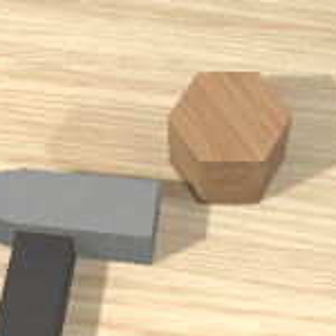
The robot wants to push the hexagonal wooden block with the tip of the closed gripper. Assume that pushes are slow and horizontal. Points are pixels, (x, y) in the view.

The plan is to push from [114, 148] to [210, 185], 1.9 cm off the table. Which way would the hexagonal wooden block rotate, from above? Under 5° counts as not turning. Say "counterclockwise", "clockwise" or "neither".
counterclockwise
